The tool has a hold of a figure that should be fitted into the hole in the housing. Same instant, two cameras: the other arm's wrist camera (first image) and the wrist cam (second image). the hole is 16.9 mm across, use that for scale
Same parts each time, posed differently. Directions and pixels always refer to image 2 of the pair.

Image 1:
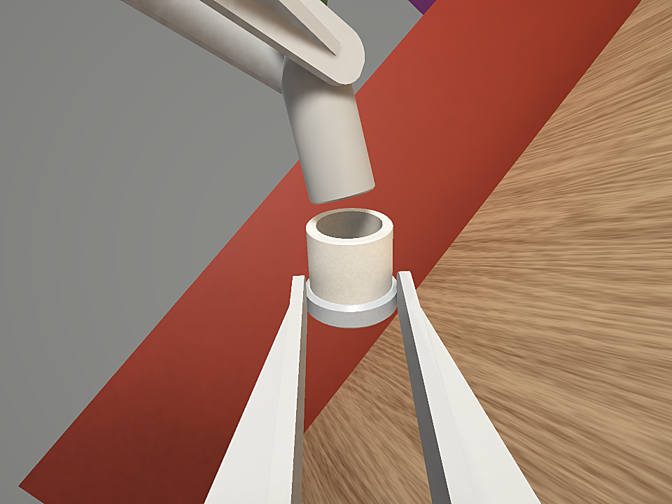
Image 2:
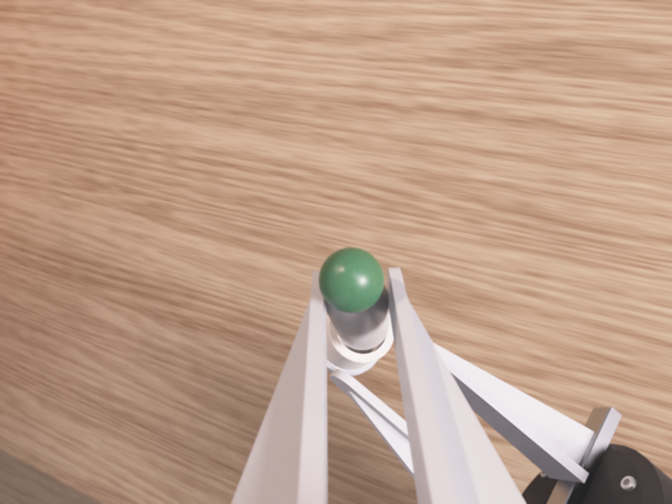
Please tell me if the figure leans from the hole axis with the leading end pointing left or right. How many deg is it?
right, 18 degrees
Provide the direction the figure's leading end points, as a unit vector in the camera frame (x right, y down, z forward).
[0.11, 0.33, 0.94]

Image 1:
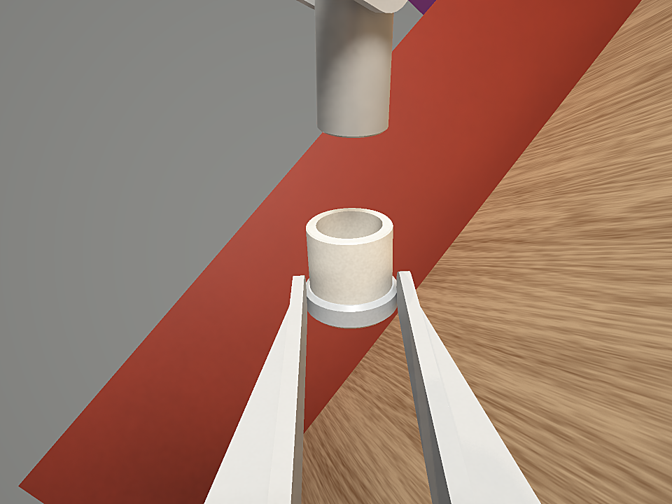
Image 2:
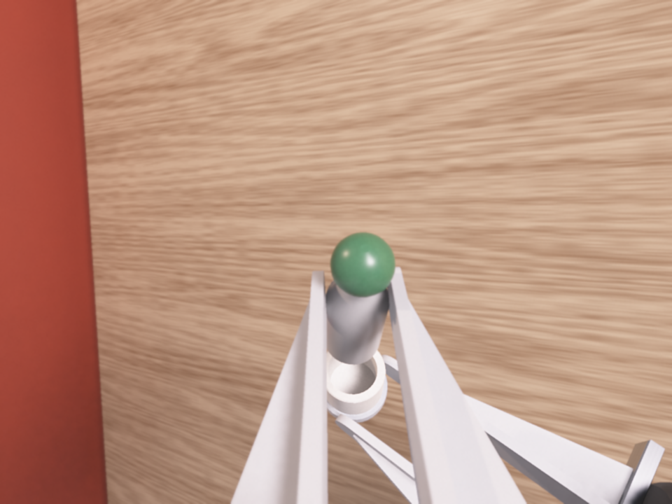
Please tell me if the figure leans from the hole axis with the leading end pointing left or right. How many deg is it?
left, 3 degrees
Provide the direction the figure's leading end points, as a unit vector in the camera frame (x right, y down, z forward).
[-0.02, 0.50, 0.87]
